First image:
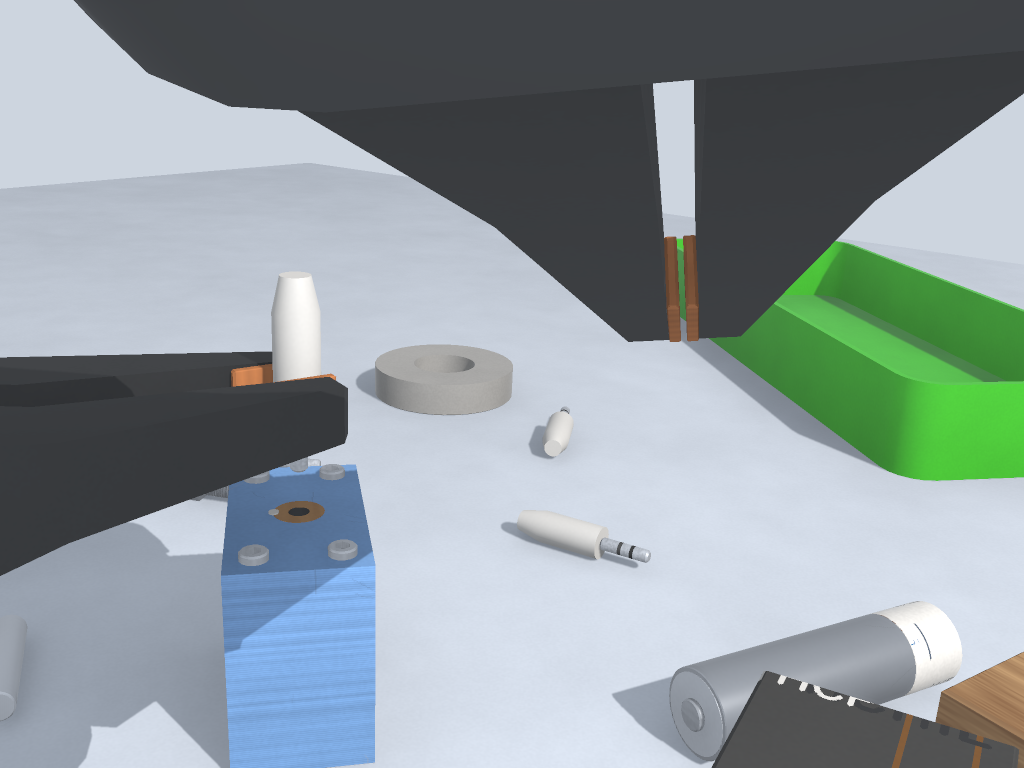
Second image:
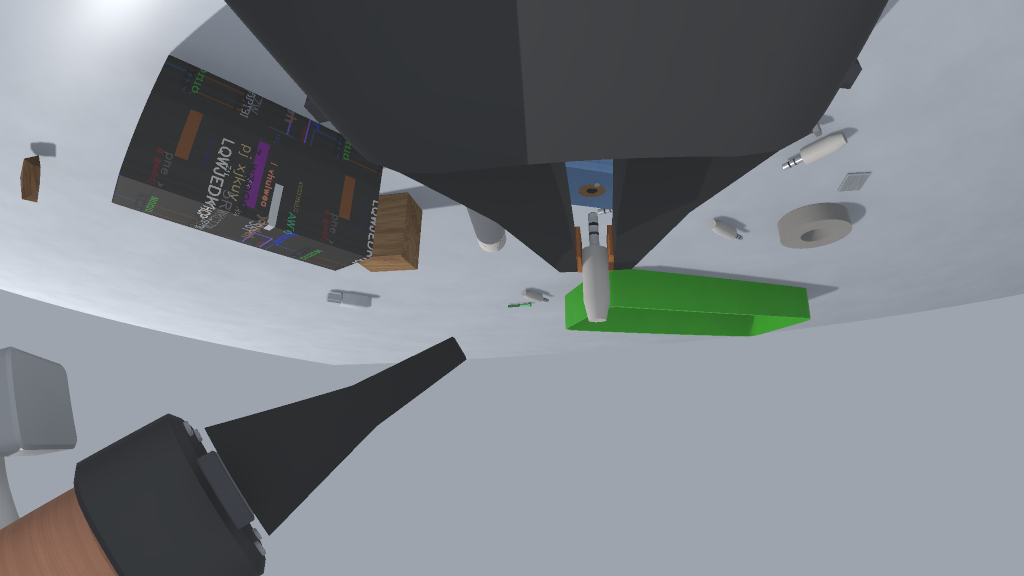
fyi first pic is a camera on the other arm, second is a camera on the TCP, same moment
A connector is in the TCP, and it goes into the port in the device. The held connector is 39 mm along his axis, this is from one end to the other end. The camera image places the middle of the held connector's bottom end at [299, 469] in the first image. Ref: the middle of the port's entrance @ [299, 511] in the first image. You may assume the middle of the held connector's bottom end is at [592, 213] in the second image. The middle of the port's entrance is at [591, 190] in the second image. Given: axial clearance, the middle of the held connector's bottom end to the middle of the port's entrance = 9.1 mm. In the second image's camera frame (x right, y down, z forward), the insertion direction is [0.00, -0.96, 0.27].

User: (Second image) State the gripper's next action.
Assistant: It's lined up and straight, so slide it straight in.
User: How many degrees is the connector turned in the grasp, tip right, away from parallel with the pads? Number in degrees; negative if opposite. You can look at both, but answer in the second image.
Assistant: 0
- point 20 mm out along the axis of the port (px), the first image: [296, 417]
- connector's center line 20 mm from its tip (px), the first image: [297, 372]
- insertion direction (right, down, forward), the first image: [-0.04, 0.95, 0.31]
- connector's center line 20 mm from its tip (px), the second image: [595, 266]
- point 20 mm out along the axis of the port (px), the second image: [595, 241]
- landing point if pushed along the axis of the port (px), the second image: [591, 190]
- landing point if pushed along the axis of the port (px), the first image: [300, 512]
